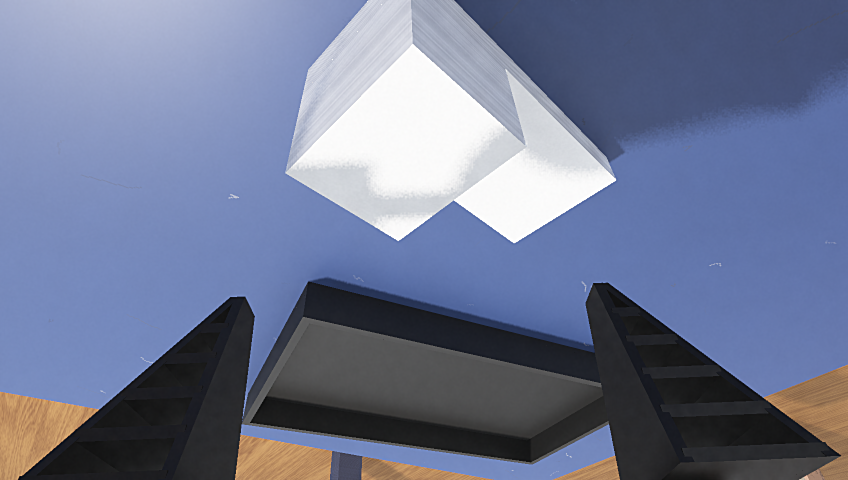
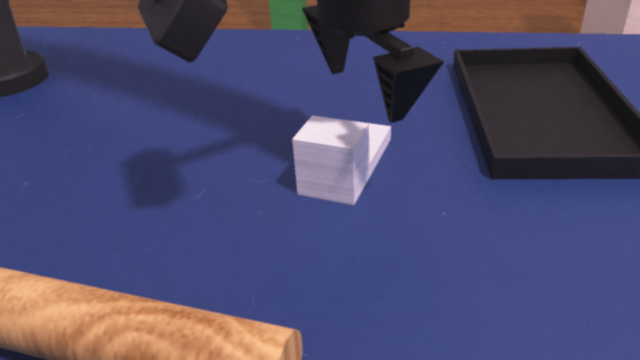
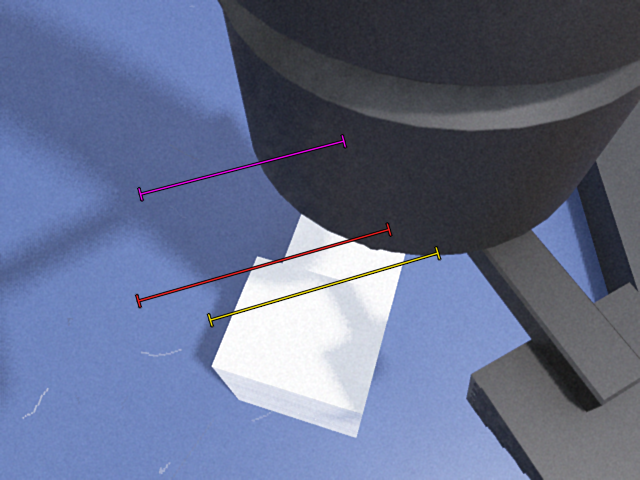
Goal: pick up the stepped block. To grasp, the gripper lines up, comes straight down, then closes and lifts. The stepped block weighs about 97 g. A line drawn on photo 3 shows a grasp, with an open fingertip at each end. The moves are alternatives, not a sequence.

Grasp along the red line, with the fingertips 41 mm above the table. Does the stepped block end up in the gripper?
No

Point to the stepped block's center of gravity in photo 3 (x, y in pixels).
[322, 317]

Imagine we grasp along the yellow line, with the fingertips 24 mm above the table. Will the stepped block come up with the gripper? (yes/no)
no
